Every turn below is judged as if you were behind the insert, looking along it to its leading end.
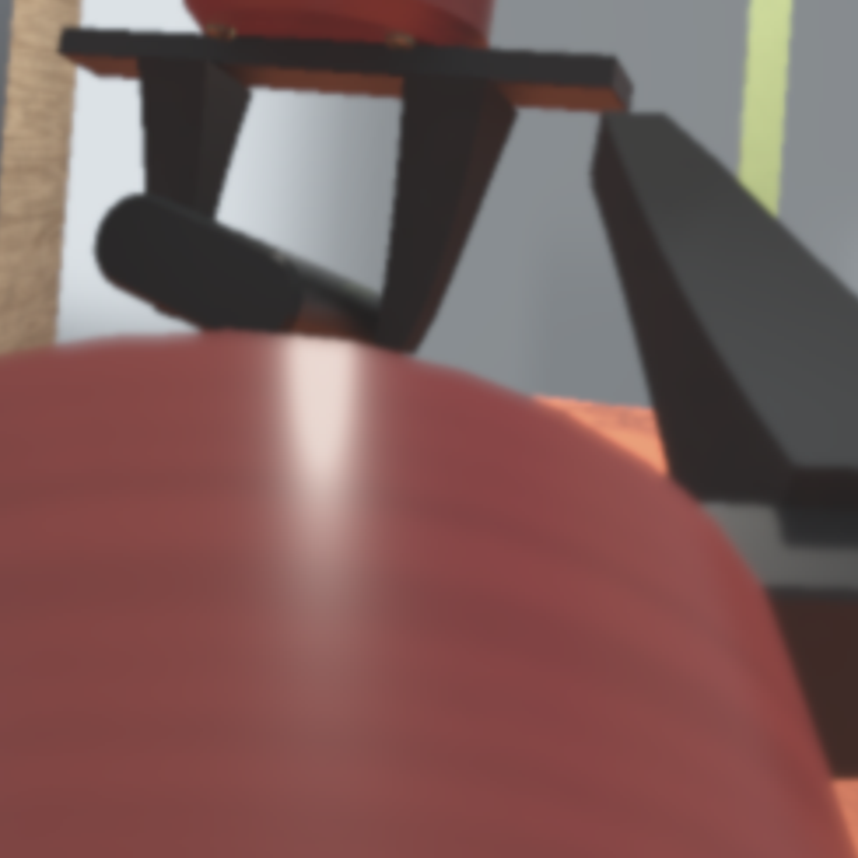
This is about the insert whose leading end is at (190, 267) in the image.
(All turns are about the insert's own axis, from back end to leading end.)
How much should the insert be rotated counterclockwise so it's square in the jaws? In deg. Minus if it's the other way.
-16
